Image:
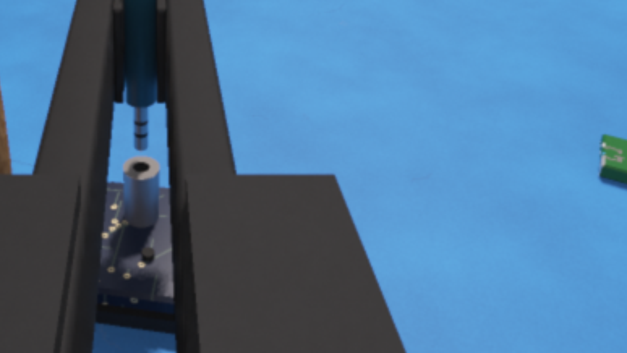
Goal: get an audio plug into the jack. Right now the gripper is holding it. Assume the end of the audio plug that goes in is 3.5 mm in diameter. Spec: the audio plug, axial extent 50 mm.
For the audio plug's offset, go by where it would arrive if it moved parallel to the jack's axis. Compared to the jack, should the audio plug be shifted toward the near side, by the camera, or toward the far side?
Toward the near side, 3.2 mm.
